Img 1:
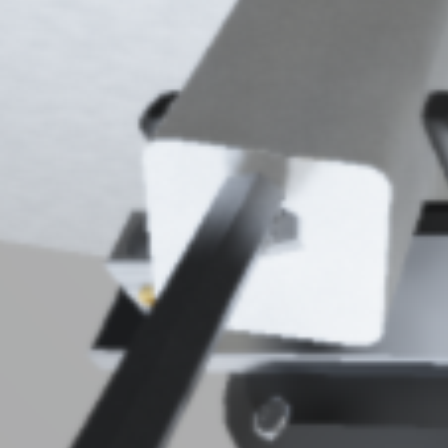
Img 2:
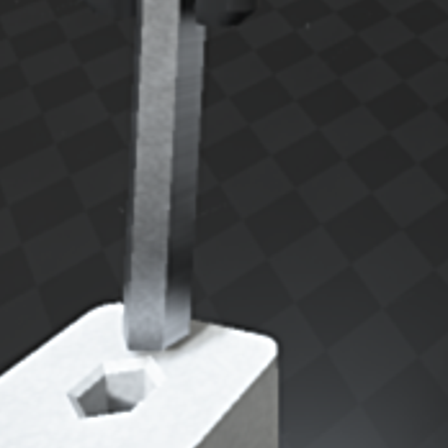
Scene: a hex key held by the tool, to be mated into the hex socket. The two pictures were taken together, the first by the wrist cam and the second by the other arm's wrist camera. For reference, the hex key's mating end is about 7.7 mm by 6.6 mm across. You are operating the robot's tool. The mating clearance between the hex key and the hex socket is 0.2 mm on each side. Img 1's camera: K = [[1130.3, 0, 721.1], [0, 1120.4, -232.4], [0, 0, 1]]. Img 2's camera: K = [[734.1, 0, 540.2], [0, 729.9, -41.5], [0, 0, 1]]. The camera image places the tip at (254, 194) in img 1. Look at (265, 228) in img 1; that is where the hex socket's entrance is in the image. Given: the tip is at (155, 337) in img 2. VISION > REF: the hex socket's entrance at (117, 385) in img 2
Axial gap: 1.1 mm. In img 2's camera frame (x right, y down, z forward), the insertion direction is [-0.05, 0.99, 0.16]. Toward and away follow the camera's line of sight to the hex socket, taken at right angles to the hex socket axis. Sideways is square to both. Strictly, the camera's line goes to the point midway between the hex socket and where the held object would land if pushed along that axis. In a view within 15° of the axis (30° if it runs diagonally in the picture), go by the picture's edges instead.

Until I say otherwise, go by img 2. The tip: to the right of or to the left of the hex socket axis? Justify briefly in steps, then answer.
Tip at (155, 337), hex socket at (117, 385)
Gap along the axis ≈ 1.1 mm
Pushed straight in, it lands at (155, 345)
Its miss has a component of 41.4 px right
Scale that way ≈ 10.11 px/mm
Offset = 41.4 / 10.11 = 4.1 mm
Final answer: right
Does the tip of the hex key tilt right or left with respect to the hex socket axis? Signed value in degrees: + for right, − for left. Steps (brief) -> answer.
Tip at (155, 337)
30 mm back along its center line: (167, 95)
If it were straight, that would be at (147, 102)
The difference has a component of 20.9 px right
At about 9.72 px/mm, that's 20.9 / 9.72 = 2.2 mm
Its tail end leans asin(2.2 / 30) = 4° that way, so its tip points left
Final answer: -4
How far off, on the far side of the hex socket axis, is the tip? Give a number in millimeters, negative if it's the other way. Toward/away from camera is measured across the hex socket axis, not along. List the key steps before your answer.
Img 2: tip at (155, 337), hex socket at (117, 385)
Img 1: tip at (254, 194), hex socket at (265, 228)
Let g be the gap along the axis, d the offset away from img 2's camera, and s the offset to the right in img 2
s ≈ 4.1 mm
In img 2 it looks 4.0 mm out along the axis: 0.81 g + 0.59 d - 0.01 s = 4.0
In img 1 it looks -2.8 mm out along the axis: 0.8 g - 0.3 d - 0.52 s = -2.8
Solving: g = 1.1 mm, d = 5.3 mm
Final answer: 5.3
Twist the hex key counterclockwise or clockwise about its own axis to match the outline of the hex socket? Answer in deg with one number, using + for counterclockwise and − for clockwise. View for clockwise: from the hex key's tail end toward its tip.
8
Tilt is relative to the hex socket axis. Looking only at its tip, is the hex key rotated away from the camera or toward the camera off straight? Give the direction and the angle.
Toward the camera, 4°
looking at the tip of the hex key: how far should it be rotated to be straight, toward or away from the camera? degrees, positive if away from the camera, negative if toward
+4°
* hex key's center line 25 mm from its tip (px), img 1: (147, 395)
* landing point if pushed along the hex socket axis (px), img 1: (258, 186)
